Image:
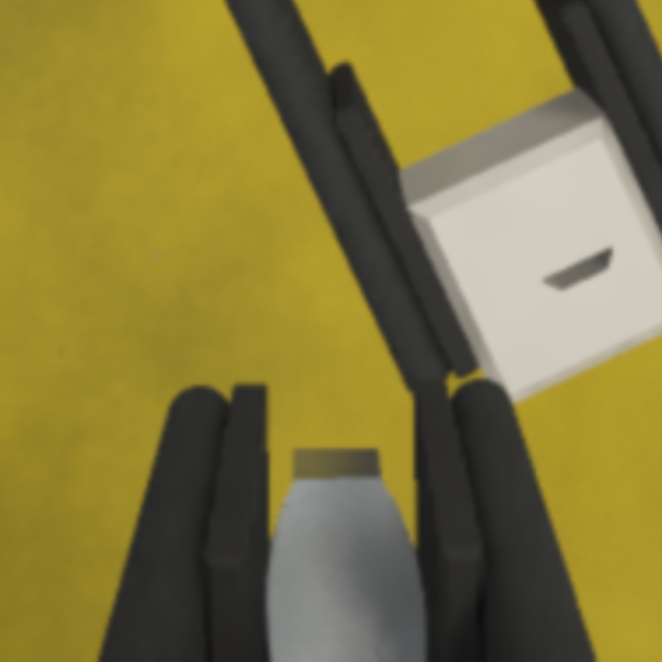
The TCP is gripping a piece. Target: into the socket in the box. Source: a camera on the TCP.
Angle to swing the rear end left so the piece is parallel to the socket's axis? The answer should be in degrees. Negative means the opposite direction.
0
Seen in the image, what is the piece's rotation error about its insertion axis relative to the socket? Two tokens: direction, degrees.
clockwise 25
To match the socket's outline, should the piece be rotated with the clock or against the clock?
against
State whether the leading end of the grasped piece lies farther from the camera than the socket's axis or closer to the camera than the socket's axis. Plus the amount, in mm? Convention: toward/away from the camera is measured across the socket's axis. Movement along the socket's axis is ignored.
Farther, 3 mm
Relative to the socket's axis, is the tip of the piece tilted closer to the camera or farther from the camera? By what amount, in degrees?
Closer, 1 degree
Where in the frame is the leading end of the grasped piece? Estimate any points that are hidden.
x=335, y=456
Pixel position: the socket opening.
x=580, y=271
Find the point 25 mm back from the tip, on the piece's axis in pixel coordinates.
x=345, y=629
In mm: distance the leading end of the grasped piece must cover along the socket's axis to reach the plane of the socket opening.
16 mm
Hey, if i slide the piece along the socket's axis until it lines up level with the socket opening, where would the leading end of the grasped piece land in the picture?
x=333, y=382
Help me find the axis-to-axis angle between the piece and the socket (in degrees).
1 degree
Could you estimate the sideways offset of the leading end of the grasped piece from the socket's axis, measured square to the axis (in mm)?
24 mm
